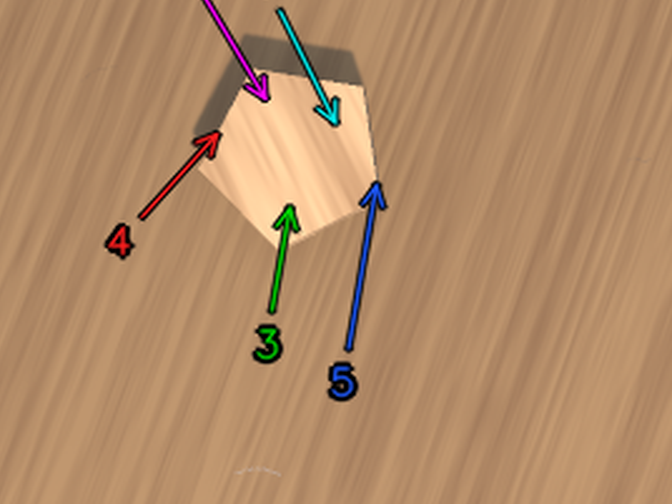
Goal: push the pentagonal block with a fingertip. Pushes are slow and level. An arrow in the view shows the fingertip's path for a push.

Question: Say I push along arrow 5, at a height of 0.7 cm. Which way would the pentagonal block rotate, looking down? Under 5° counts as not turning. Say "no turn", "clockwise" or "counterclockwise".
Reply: counterclockwise
